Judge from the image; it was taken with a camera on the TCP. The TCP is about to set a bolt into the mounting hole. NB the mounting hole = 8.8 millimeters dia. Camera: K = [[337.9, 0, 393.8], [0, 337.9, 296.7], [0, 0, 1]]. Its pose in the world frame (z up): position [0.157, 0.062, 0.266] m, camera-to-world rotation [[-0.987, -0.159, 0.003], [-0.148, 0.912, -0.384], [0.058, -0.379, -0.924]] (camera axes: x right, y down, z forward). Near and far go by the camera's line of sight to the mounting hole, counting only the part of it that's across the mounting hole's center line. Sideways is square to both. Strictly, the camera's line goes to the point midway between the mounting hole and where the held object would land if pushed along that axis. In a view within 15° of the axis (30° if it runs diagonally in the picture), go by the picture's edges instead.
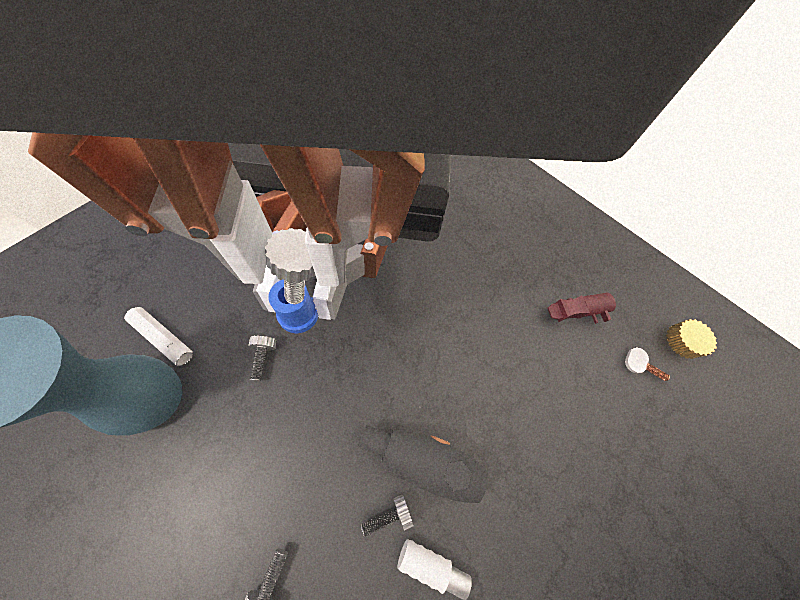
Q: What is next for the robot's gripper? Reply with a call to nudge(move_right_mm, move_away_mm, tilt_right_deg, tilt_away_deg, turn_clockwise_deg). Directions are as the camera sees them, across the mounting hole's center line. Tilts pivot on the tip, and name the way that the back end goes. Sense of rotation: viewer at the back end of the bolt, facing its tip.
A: nudge(-2.1, 5.6, -13, -1, 0)
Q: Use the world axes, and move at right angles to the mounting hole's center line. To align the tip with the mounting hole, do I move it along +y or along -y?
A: -y
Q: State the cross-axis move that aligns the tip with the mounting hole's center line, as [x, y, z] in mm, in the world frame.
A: [5.2, -3.0, -0.2]
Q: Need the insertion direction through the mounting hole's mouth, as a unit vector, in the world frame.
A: [-0.01, 0.04, -1.00]
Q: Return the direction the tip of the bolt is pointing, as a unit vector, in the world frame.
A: [0.16, 0.20, -0.97]
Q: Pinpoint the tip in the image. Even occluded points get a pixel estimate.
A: (294,296)
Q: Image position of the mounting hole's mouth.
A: (287,294)
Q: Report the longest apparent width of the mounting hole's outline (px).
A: 21
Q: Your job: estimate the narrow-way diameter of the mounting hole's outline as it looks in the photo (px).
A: 18
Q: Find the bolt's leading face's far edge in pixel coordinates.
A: (290,289)
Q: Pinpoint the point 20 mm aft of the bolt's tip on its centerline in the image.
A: (294,268)
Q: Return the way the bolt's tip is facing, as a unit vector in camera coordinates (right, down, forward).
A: [-0.24, 0.52, 0.82]
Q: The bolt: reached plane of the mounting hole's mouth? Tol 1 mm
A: No
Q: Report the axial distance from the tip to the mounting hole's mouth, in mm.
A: 6
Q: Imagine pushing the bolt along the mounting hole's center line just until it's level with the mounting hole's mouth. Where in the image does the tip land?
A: (297,302)
